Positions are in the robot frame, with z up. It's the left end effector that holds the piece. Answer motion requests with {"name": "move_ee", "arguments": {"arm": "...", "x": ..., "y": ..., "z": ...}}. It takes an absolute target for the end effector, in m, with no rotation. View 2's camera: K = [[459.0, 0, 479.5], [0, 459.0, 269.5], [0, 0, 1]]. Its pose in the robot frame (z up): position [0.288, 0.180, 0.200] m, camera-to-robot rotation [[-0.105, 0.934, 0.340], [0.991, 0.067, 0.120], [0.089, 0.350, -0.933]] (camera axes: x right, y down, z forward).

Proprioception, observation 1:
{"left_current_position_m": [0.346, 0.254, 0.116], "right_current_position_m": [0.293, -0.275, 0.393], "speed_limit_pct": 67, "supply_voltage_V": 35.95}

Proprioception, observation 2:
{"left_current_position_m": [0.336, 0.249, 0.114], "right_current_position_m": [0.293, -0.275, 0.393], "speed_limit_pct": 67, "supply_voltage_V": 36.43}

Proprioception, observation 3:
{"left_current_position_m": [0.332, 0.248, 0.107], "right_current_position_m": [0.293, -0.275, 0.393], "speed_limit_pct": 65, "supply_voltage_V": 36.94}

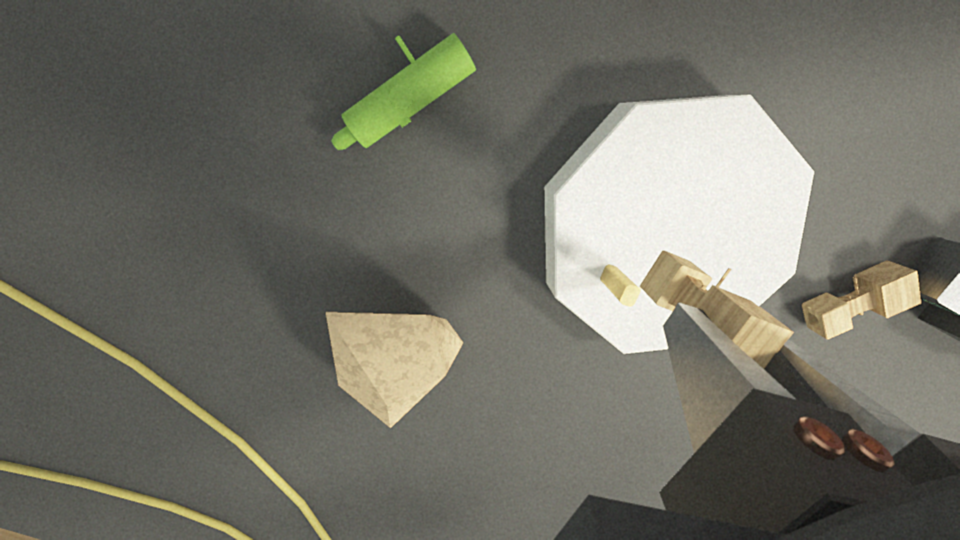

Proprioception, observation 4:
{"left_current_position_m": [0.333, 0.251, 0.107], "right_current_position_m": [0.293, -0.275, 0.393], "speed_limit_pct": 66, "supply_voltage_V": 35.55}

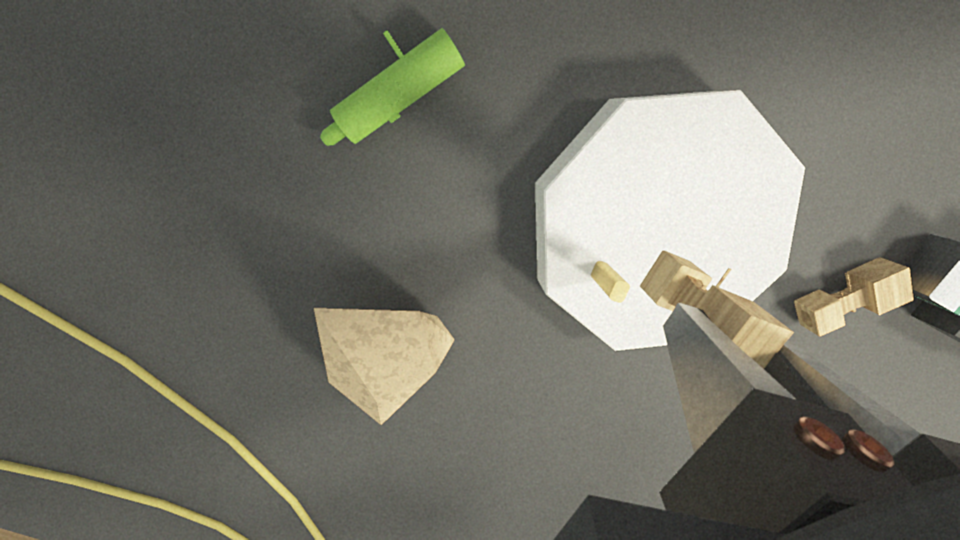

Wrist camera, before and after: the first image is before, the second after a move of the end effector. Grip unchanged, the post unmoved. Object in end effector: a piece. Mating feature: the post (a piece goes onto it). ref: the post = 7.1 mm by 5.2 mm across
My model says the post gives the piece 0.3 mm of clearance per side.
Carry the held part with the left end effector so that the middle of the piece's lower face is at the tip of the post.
{"name": "move_ee", "arguments": {"arm": "left", "x": 0.343, "y": 0.243, "z": 0.099}}
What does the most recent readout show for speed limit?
66%
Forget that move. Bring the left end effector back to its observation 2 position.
{"name": "move_ee", "arguments": {"arm": "left", "x": 0.336, "y": 0.249, "z": 0.114}}
